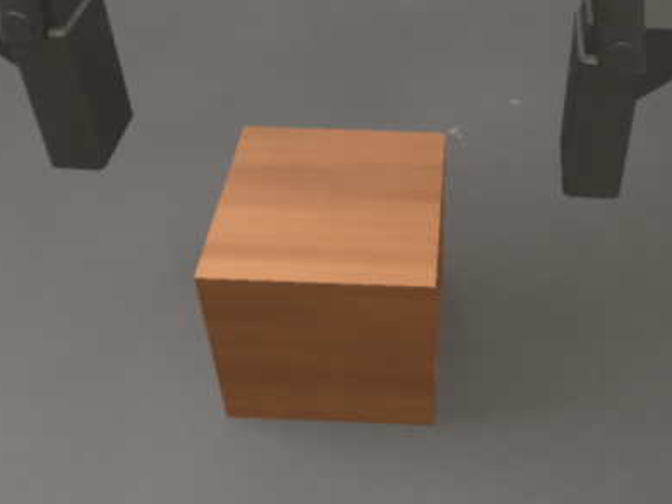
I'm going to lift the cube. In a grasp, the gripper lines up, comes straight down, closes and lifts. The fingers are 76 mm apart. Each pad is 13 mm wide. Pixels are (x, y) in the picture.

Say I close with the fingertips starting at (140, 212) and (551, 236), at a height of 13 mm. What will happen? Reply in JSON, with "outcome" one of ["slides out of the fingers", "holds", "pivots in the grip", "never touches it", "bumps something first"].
{"outcome": "holds"}
